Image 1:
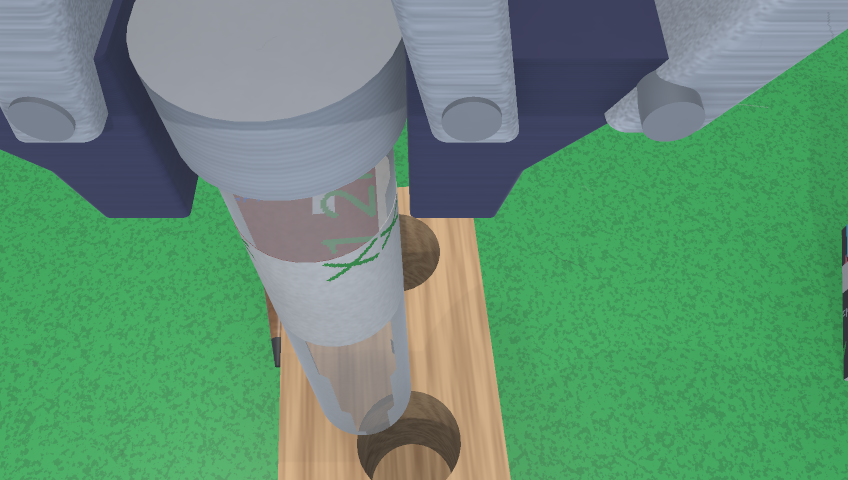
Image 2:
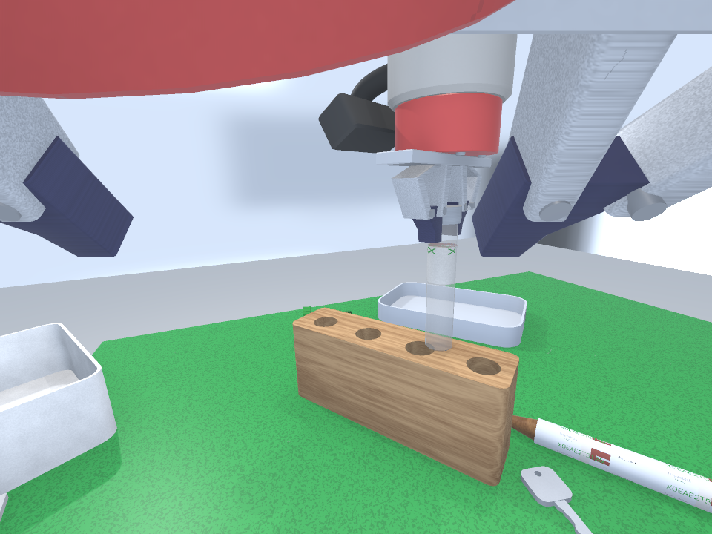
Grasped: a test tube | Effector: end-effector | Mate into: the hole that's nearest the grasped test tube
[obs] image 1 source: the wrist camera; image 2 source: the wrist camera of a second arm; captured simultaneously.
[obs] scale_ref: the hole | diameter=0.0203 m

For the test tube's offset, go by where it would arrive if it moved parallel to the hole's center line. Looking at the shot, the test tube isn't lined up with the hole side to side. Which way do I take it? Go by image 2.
Left
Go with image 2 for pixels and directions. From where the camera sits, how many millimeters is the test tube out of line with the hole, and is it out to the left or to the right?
12.7 mm, to the right
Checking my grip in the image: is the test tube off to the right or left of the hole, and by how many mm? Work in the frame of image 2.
Right, 12.7 mm
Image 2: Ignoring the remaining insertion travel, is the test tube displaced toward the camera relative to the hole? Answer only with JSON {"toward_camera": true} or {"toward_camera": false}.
{"toward_camera": false}
